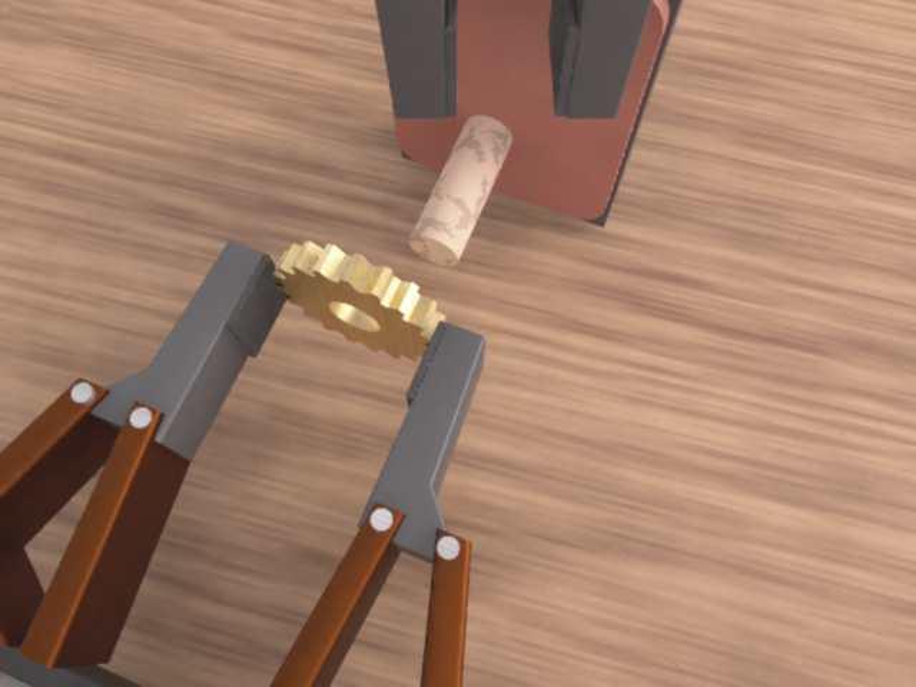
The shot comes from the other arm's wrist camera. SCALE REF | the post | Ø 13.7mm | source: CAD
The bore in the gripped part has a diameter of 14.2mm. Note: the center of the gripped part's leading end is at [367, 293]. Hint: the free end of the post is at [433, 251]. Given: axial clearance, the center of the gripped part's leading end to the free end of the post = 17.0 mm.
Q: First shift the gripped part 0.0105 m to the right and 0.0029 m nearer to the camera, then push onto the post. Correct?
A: Yes. It's already straight, so go ahead.
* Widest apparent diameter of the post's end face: 53 px
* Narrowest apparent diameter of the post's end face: 21 px
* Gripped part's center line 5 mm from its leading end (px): [358, 309]
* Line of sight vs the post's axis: 66 deg
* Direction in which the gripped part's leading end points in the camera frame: [0.39, -0.86, 0.32]
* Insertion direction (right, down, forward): [0.38, -0.87, 0.32]
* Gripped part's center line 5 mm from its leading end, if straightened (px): [358, 310]
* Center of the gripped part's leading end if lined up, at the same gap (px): [406, 307]
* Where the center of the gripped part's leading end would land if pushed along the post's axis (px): [394, 237]
